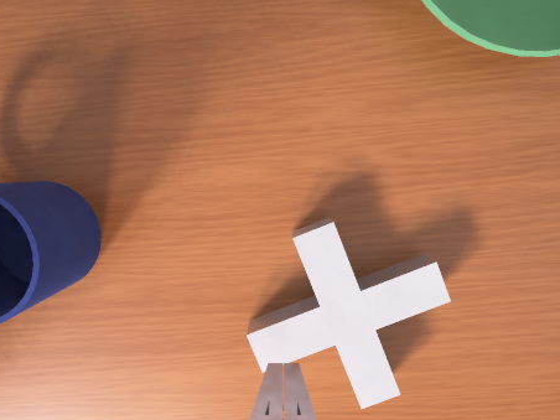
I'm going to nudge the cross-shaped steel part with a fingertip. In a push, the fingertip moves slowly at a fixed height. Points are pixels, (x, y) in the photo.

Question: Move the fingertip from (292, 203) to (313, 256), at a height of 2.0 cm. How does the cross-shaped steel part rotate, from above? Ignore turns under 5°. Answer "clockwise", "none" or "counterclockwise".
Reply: none
